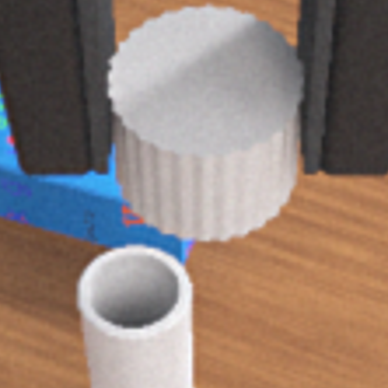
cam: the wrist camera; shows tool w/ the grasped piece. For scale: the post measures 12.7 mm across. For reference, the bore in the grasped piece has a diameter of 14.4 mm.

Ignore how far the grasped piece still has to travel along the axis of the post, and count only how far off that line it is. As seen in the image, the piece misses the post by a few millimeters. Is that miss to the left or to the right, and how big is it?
To the right, 8.4 mm
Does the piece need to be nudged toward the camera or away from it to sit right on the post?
Toward it
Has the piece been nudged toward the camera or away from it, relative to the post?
Away from it
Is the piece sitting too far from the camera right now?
Yes
